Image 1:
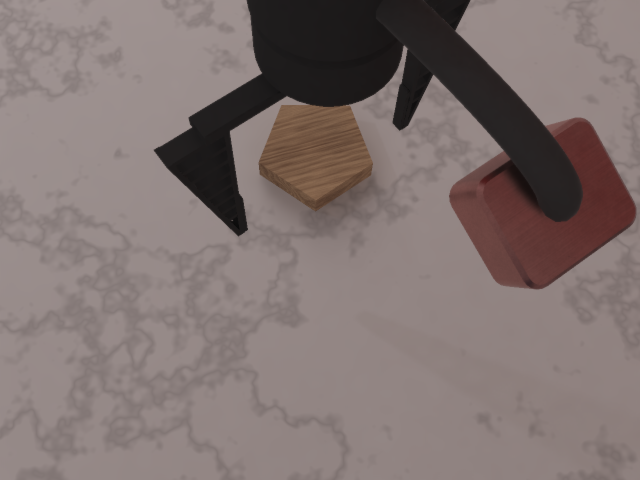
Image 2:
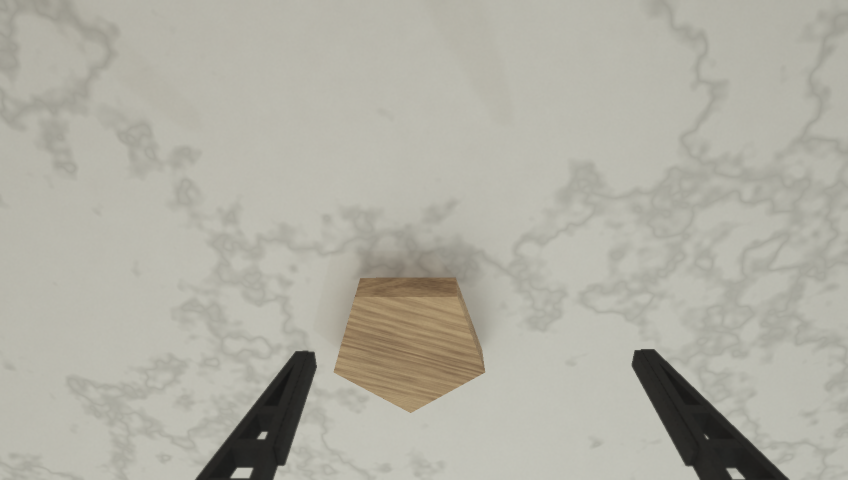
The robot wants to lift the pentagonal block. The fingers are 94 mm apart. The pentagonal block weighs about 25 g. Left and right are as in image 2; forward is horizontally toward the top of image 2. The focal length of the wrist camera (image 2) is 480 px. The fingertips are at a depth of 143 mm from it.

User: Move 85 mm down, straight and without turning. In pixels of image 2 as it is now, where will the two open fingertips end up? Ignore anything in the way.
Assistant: [357, 235] and [563, 233]

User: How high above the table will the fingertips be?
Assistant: -25 mm

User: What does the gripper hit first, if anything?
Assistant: The table

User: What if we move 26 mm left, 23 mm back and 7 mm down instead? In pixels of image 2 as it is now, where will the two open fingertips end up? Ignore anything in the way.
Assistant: [251, 398] and [532, 397]

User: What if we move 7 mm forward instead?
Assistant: [313, 340] and [636, 338]

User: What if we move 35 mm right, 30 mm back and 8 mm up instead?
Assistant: [430, 452] and [736, 452]

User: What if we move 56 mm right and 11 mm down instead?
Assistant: [499, 338] and [799, 336]

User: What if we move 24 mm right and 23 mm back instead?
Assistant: [396, 415] and [693, 414]

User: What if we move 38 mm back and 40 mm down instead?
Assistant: [347, 366] and [577, 365]

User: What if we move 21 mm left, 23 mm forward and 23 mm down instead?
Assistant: [260, 254] and [554, 251]
